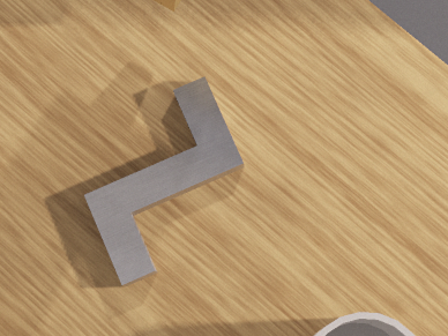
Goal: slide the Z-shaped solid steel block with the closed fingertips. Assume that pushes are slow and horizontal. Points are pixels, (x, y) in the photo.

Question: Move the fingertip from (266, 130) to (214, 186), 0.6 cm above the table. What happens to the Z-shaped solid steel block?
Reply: It slides, and turns clockwise by about 15° (seen from above).
